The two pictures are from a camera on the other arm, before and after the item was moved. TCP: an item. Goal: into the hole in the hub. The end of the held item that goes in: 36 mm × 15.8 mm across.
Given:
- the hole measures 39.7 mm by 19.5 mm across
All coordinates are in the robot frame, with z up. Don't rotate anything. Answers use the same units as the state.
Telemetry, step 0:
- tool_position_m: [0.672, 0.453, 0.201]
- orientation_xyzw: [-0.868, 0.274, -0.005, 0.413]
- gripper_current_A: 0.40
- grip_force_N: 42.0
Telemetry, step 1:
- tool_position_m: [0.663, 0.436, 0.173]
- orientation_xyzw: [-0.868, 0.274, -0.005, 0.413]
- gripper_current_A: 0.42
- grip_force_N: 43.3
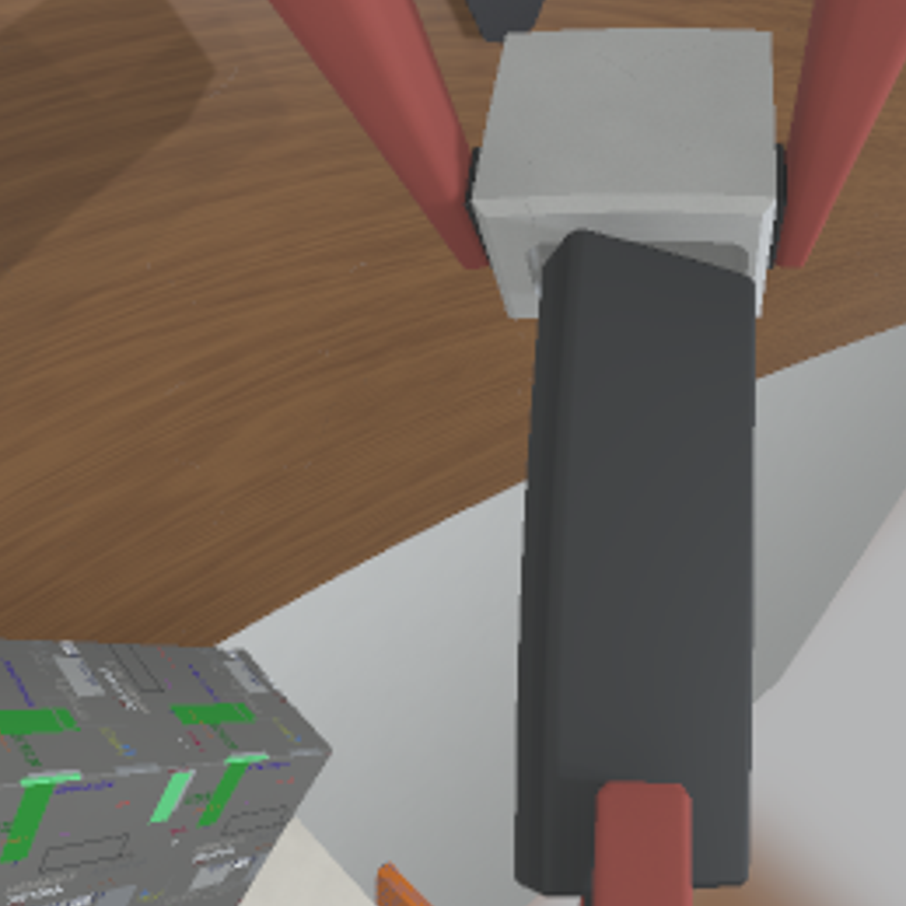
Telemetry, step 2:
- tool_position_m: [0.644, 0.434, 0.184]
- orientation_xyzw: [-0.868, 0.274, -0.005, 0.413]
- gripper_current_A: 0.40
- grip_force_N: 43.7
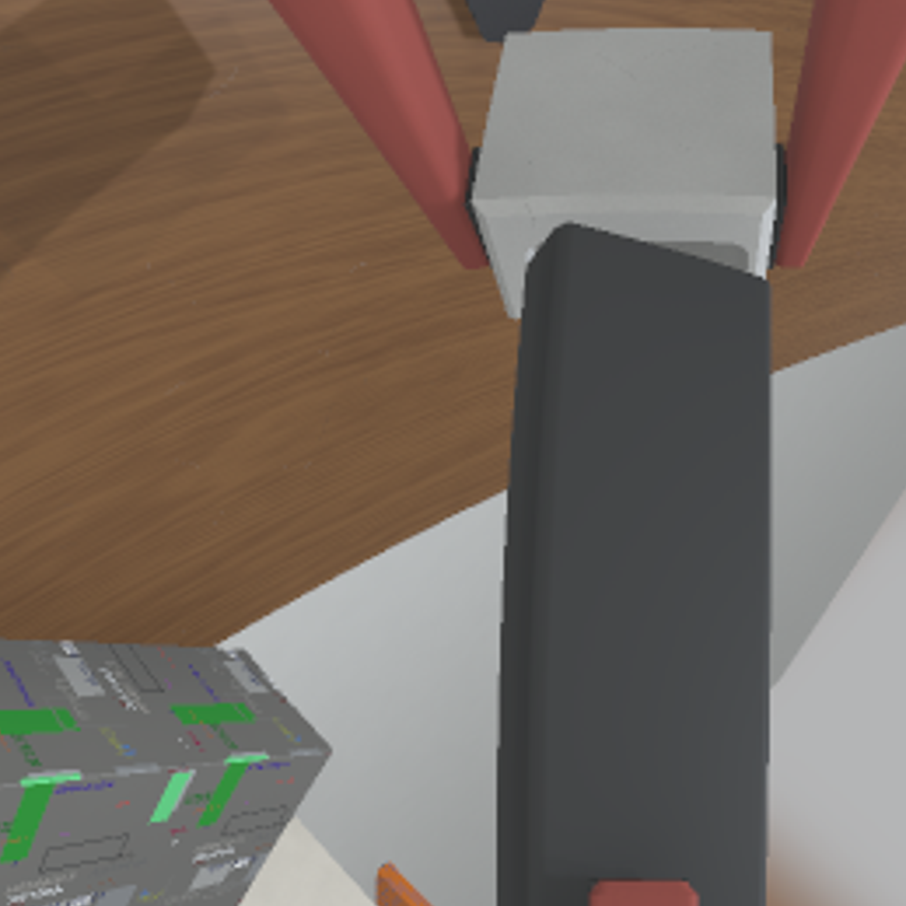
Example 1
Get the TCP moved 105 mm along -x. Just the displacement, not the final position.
[-0.105, 0.000, 0.000]
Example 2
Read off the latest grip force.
43.7 N
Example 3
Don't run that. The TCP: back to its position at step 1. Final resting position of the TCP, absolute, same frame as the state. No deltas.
[0.663, 0.436, 0.173]
